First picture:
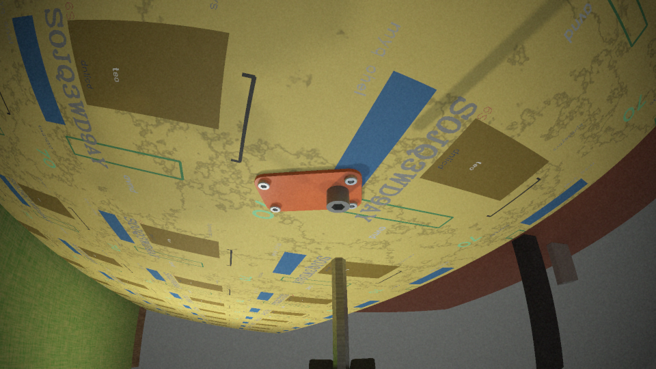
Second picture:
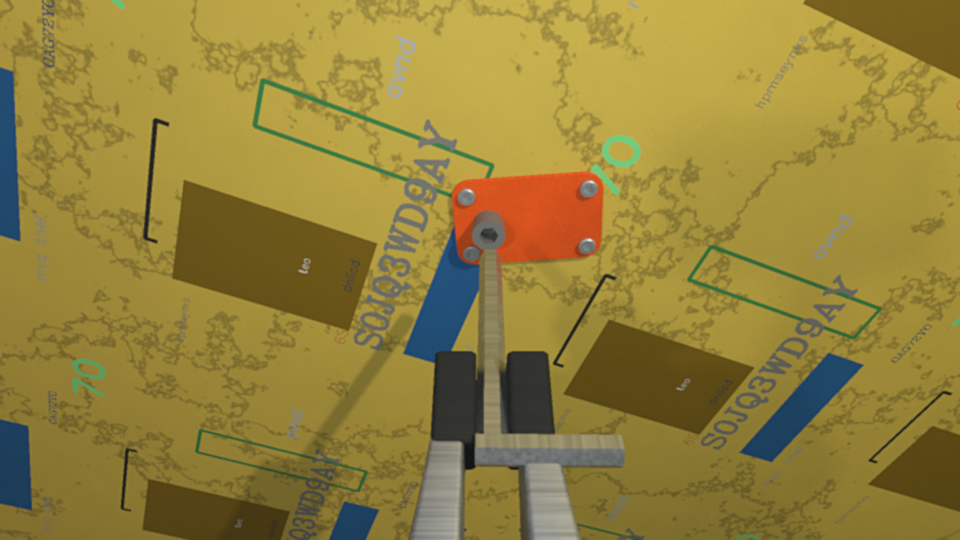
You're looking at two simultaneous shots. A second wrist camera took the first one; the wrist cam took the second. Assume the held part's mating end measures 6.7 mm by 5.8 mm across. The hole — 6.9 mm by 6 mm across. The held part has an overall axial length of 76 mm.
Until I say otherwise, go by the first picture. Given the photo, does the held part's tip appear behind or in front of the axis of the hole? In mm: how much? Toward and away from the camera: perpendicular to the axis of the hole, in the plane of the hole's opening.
5.7 mm behind
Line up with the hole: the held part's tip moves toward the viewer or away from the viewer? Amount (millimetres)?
5.7 mm toward
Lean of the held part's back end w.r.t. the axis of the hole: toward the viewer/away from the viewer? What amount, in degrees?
3° toward
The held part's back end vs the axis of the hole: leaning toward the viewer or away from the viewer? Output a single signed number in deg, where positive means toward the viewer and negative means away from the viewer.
+3
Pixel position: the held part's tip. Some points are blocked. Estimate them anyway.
x=338, y=259
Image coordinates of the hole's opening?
x=338, y=207
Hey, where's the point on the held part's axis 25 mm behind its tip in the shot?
x=340, y=311
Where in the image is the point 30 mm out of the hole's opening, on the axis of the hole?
x=339, y=264
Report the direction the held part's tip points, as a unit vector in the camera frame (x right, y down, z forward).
[-0.01, -0.78, 0.63]
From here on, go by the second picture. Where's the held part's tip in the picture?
x=490, y=256
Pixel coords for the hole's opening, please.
x=488, y=235
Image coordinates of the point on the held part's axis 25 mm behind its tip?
x=490, y=305
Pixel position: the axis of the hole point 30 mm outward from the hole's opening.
x=489, y=280
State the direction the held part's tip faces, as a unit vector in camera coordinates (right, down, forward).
[0.01, -0.55, 0.84]
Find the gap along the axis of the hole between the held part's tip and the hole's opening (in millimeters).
25.5
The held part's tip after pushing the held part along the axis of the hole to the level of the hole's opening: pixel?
x=489, y=221
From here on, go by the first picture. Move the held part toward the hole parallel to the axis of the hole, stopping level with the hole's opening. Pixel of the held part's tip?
x=337, y=212
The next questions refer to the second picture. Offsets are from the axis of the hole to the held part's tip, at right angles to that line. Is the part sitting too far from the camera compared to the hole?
No
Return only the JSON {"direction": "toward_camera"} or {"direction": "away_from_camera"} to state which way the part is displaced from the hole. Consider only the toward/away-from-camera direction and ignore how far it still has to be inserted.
{"direction": "toward_camera"}
